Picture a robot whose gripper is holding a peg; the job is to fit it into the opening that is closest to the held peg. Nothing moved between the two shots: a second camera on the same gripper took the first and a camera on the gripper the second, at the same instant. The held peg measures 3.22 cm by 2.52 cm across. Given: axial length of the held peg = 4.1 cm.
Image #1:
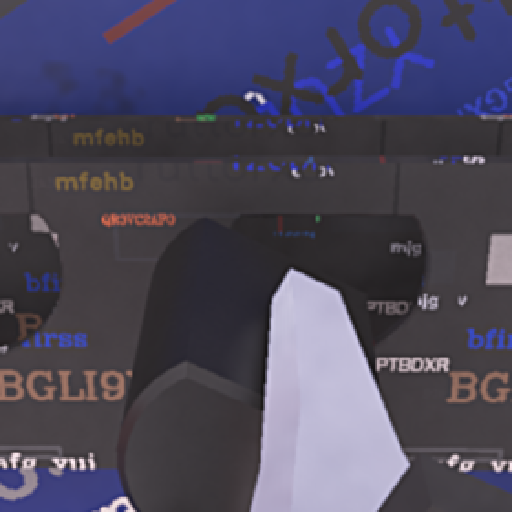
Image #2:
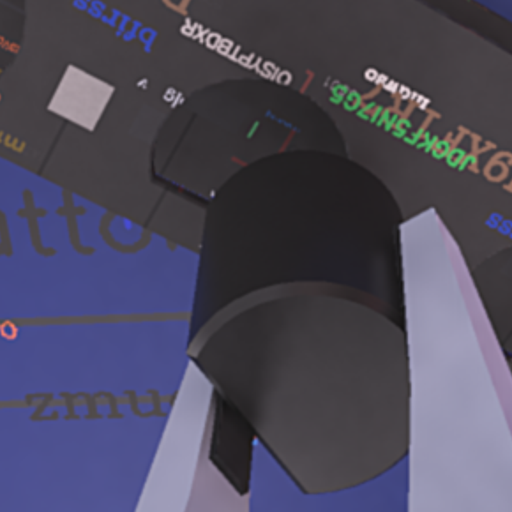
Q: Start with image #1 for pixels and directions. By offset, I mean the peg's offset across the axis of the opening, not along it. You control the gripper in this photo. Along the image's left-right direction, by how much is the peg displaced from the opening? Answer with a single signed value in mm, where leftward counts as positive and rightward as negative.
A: +11 mm

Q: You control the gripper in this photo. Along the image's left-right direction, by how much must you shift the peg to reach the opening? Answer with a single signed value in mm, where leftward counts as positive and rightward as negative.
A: -11 mm

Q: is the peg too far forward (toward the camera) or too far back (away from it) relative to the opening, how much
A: too far forward, 2 mm

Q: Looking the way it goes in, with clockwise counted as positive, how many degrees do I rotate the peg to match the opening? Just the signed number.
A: -27

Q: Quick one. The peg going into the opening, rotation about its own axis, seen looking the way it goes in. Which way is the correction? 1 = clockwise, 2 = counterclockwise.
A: 2

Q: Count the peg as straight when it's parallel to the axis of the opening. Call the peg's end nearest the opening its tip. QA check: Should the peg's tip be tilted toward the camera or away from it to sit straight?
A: The tip should be tilted 2° away from the camera.
